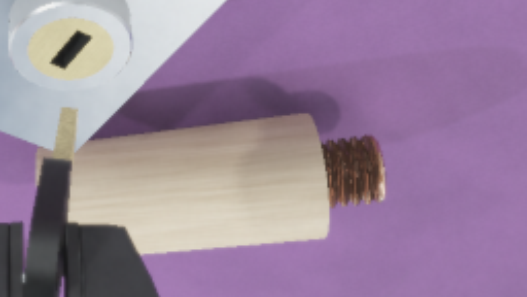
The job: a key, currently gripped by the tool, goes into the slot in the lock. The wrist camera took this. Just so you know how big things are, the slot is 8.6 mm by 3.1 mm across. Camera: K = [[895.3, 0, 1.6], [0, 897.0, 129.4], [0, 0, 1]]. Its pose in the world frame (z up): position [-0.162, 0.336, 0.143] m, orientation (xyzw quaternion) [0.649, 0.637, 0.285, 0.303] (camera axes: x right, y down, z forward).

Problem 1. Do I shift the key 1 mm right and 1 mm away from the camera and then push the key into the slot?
No. That move goes the wrong way. Swing the key's rear end 6.4 degrees right and 15.7 degrees away from the camera, pivoting on its tip. Roll it 29.4 degrees clockwise, as seen from its rear end. Move the key 1 mm right and 1 mm towards the camera. Then push it straight in.
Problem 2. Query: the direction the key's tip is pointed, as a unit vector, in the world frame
[0.26, 0.13, -0.96]
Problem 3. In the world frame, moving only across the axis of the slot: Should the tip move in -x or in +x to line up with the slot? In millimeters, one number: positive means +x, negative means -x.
-1
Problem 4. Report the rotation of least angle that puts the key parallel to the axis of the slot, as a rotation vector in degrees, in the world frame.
[-7, 15, 0]
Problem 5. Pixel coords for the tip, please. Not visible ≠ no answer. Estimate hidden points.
(69, 119)
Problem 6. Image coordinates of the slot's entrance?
(70, 49)
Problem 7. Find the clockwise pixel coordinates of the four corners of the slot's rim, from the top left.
(77, 29), (93, 36), (64, 69), (48, 62)
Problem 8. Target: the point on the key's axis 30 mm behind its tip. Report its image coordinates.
(48, 248)
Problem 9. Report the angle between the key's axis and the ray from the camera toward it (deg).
33.4 degrees
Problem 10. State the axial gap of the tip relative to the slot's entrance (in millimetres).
14 mm
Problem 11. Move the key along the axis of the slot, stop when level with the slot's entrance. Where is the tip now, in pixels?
(67, 56)
